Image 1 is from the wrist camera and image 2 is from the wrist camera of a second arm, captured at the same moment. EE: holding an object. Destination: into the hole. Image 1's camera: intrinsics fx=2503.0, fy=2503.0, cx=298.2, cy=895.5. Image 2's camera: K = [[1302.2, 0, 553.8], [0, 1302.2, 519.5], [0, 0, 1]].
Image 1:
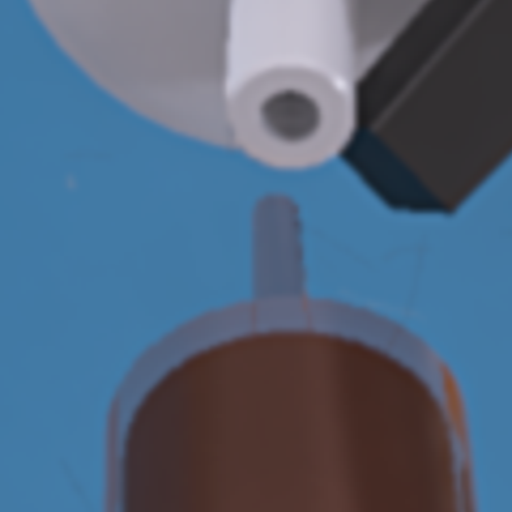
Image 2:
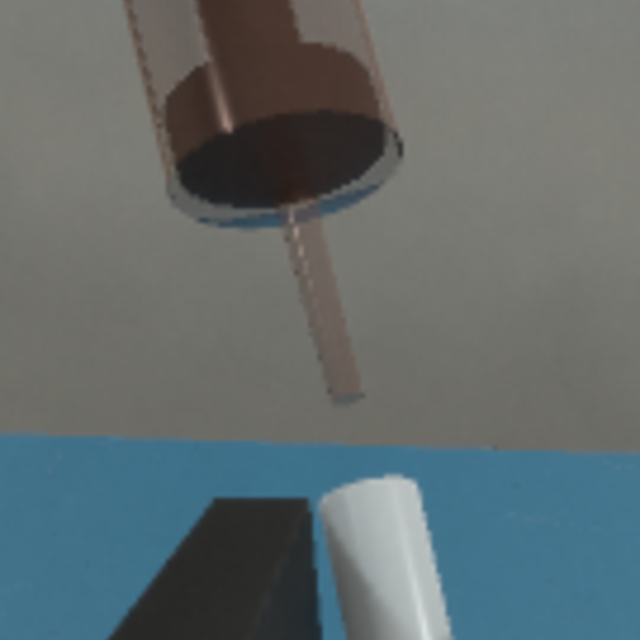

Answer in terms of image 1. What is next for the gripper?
Swing the object's back end 3° left, pivoting on its leading end. Shift the object 0.8 mm right and 1.0 mm to the near side. Then slide it straight in.
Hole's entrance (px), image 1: [290, 117]
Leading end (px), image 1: [275, 212]
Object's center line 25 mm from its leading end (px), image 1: [287, 459]
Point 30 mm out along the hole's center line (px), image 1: [281, 399]
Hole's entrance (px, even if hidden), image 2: [367, 492]
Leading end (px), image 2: [347, 399]
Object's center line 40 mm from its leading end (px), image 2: [249, 23]
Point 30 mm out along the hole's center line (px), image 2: [303, 198]
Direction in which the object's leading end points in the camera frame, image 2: [0.27, 0.95, -0.16]
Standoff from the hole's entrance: 9.6 mm
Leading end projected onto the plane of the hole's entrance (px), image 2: [368, 495]
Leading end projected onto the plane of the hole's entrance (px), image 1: [278, 129]
